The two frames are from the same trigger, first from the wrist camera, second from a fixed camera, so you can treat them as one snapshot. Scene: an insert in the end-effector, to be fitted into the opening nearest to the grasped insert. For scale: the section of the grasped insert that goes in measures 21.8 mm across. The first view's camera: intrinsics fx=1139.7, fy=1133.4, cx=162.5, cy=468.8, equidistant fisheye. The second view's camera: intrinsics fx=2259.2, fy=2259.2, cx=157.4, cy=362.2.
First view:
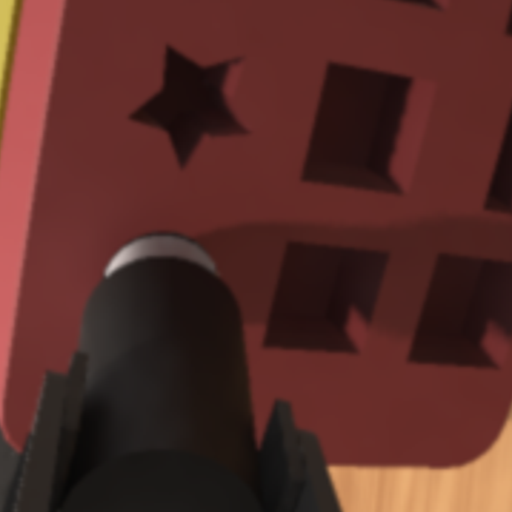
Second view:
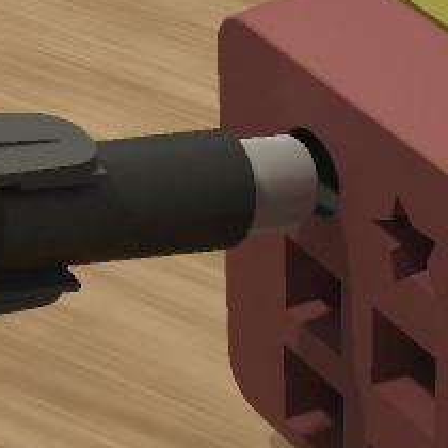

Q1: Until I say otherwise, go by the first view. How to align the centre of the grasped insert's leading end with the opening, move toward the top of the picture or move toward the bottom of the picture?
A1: Down
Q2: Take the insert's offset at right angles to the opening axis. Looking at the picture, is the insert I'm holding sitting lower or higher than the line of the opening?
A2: higher
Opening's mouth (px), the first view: (158, 286)
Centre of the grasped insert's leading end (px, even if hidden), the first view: (162, 288)
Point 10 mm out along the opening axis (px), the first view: (173, 306)
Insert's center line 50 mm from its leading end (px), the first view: (161, 413)
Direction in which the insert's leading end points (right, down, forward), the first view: [0.00, -0.51, 0.86]
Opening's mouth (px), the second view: (312, 172)
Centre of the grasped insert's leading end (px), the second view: (291, 181)
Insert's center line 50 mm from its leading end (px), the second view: (108, 200)
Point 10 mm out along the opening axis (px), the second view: (276, 187)
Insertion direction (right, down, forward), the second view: [0.85, -0.37, 0.39]
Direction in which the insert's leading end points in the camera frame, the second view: [0.84, -0.13, 0.53]
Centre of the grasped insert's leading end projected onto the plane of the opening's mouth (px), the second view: (318, 170)
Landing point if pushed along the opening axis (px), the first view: (151, 273)
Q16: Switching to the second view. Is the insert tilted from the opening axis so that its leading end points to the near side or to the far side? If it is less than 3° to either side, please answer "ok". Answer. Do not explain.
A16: Far side
